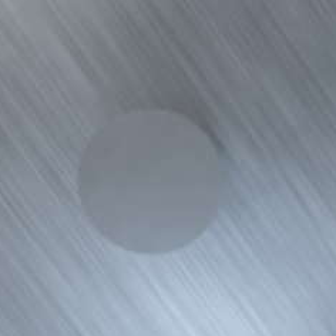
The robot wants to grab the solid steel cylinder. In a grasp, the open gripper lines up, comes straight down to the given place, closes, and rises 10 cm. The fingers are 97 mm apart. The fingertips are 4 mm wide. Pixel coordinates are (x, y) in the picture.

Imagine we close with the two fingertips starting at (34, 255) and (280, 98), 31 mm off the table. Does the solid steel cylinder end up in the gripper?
Yes.
